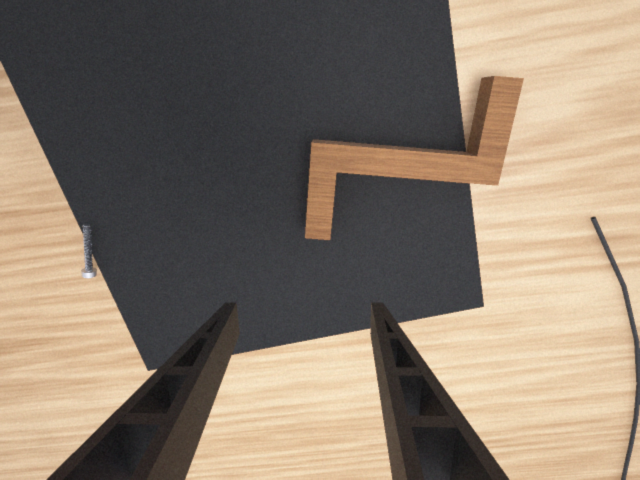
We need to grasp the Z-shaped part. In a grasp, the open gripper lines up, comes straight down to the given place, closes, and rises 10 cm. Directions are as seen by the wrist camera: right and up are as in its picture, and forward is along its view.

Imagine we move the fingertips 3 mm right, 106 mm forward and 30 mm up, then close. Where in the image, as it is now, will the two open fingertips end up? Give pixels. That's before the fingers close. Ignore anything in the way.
[280, 233] and [352, 232]

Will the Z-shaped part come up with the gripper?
No

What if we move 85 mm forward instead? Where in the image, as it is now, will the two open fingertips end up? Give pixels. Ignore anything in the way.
[270, 287] and [350, 287]

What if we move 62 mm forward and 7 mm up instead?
[264, 278] and [354, 277]

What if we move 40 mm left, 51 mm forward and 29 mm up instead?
[175, 233] and [269, 232]

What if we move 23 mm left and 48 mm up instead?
[168, 174] and [300, 172]

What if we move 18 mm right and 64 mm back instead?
[264, 395] and [531, 397]

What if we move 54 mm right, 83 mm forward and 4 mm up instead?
[368, 280] and [449, 280]

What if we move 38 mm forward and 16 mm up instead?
[256, 264] and [359, 264]

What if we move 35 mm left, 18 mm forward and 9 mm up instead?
[156, 284] and [271, 284]
